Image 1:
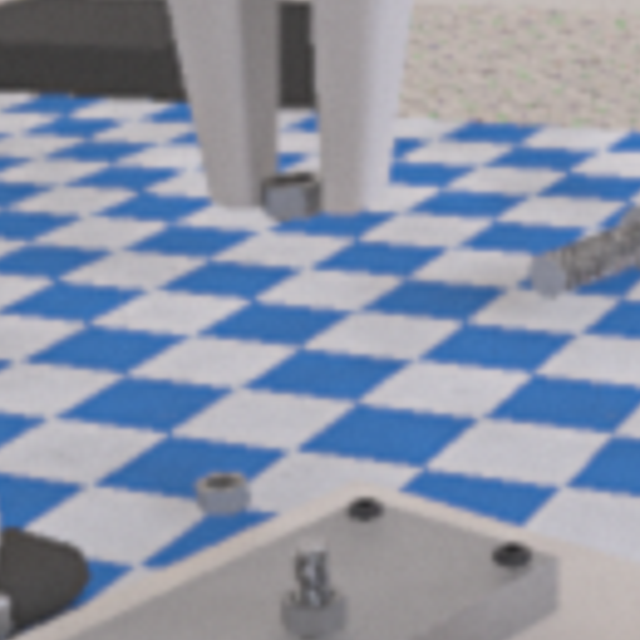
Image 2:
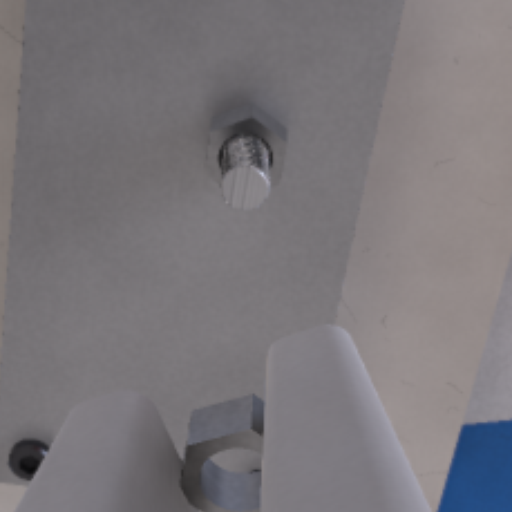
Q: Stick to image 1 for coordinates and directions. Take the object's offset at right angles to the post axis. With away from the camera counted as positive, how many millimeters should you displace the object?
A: -1.0 mm
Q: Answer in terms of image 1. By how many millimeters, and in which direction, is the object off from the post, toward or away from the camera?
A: 1.0 mm away from the camera
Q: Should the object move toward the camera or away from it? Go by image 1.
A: toward
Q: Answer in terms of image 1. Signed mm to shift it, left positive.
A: 1.1 mm
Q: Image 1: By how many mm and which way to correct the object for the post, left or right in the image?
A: 1.1 mm left
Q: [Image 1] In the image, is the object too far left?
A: No
